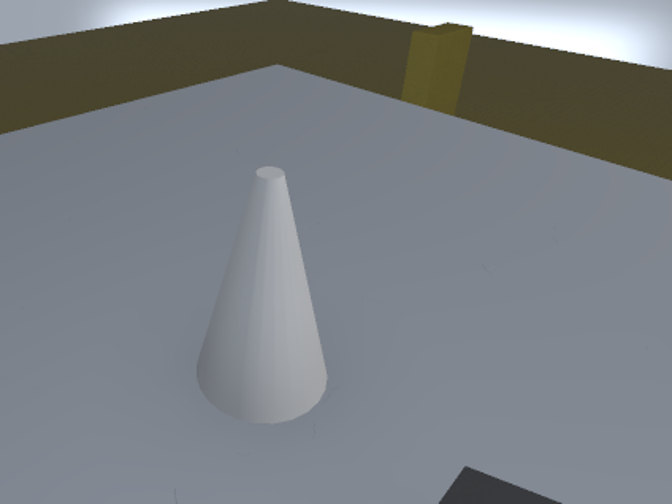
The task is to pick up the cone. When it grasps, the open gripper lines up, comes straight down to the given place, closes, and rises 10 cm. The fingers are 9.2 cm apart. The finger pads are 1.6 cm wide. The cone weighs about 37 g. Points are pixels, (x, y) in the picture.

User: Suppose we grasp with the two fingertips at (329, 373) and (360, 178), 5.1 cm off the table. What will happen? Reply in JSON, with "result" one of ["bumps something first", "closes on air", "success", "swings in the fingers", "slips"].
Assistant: {"result": "closes on air"}
